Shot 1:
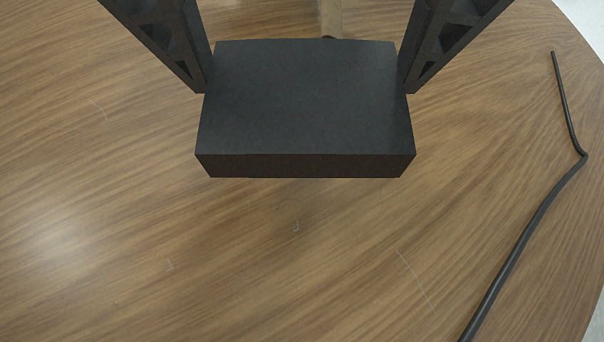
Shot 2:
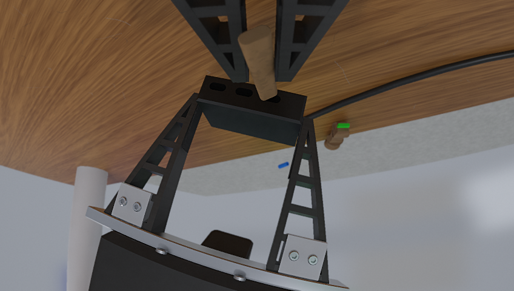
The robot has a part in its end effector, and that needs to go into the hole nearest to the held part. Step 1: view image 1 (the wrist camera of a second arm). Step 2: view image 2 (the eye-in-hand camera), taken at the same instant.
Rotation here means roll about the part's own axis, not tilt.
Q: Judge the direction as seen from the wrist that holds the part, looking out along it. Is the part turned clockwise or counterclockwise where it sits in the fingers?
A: Counterclockwise
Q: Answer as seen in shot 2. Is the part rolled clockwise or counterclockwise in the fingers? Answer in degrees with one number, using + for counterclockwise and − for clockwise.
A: 23
